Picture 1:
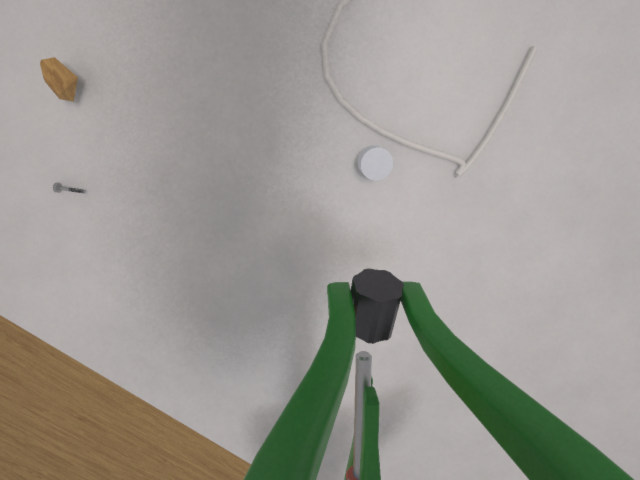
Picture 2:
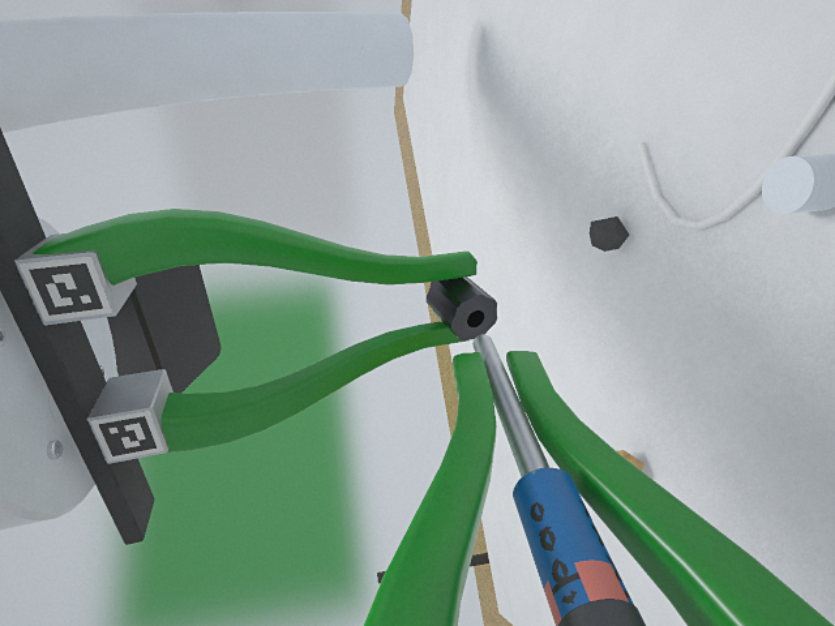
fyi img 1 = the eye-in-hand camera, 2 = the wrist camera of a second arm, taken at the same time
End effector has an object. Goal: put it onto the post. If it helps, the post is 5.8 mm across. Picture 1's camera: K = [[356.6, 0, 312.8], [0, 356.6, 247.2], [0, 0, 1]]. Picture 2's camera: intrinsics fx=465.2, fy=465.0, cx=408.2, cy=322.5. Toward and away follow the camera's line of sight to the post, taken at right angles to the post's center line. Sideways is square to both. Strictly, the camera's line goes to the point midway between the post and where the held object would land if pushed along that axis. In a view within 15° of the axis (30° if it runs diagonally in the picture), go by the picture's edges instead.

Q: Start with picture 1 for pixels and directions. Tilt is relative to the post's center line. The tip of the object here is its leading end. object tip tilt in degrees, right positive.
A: -7
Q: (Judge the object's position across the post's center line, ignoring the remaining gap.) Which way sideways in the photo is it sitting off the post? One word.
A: right
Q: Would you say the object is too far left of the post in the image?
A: No
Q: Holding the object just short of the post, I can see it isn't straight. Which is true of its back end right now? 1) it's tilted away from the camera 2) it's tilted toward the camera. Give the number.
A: 2
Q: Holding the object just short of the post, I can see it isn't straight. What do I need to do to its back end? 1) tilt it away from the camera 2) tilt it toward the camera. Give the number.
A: 1
